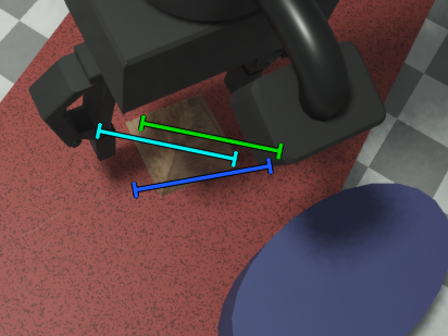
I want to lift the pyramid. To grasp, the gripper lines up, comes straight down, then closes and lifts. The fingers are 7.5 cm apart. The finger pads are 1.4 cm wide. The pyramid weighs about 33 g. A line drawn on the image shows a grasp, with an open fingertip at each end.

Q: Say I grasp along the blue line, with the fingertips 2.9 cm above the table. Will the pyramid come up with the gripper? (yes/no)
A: no
